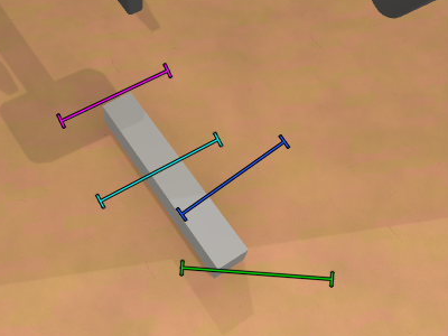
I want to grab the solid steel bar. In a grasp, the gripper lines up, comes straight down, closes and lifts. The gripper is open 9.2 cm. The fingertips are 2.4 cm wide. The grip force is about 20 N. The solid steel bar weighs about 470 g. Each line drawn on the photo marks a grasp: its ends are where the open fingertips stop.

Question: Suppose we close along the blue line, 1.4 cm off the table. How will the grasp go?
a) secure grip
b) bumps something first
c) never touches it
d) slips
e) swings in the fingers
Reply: b
